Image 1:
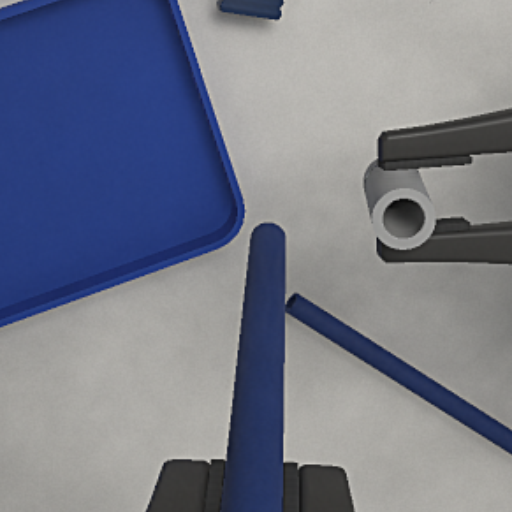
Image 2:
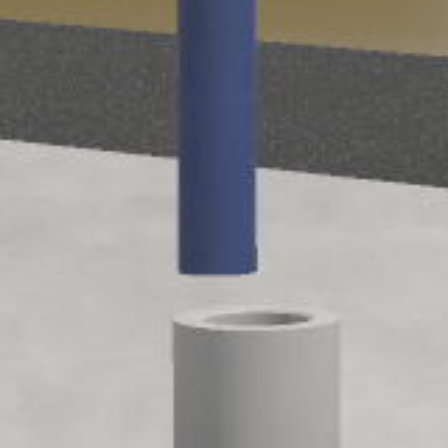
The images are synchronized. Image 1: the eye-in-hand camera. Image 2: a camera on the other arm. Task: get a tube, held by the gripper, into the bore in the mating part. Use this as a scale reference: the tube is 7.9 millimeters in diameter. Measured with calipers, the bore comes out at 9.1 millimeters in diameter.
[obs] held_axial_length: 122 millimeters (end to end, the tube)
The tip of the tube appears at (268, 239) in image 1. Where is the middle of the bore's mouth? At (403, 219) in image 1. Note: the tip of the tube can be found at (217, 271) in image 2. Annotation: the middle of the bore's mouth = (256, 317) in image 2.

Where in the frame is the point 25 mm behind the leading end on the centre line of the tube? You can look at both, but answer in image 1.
(265, 277)
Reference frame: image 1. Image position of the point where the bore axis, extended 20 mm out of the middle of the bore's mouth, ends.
(413, 247)
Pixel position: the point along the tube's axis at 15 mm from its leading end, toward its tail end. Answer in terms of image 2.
(216, 120)
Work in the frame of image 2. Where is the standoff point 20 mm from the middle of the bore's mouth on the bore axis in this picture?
(255, 78)
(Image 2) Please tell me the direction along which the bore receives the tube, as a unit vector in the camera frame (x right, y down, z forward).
[0.01, 1.00, -0.03]
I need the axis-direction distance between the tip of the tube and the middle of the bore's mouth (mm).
0.2
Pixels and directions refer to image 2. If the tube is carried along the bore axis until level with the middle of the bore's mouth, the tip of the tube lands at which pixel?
(217, 272)
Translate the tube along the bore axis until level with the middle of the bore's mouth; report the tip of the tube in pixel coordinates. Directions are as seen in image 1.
(268, 239)
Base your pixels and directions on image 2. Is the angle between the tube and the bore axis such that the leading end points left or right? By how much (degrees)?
0°
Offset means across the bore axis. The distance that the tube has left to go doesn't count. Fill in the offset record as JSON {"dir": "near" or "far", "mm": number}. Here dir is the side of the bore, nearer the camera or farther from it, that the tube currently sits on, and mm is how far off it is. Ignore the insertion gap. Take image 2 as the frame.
{"dir": "far", "mm": 29.8}
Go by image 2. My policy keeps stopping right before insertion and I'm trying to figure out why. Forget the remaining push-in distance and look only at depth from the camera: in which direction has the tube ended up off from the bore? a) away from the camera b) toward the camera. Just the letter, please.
a
